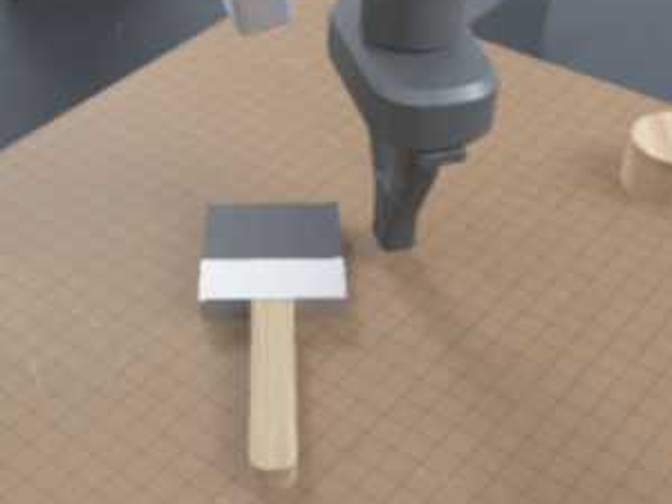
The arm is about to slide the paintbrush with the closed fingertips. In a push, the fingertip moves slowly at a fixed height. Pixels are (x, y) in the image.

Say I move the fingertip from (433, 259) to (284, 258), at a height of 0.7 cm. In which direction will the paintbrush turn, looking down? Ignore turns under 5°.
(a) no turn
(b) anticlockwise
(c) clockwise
b
